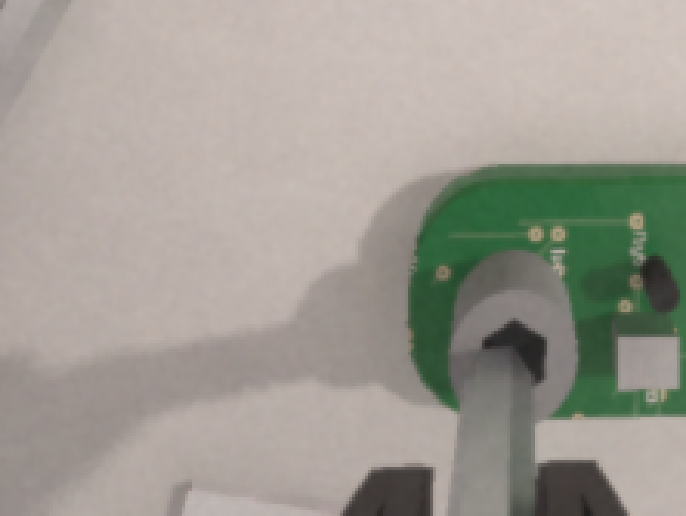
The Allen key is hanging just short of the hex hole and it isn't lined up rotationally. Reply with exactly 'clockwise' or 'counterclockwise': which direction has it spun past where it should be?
clockwise

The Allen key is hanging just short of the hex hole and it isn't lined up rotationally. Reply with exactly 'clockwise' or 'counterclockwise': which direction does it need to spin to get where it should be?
counterclockwise

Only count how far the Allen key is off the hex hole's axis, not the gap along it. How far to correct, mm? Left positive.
-2 mm

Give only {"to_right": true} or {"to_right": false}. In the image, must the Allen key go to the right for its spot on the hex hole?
{"to_right": true}

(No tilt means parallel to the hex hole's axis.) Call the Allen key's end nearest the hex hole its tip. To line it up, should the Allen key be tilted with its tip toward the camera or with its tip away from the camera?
Tilt it 2° with its tip toward the camera.

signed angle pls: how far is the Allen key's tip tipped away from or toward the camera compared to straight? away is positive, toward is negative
+2°

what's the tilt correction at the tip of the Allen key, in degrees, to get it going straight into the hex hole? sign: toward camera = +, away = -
+2°

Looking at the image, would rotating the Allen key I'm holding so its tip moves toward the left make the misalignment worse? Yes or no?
No

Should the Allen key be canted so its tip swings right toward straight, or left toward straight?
Left

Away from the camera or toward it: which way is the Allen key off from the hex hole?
away

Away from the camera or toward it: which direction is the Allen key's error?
Away from the camera.

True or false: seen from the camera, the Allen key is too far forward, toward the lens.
False
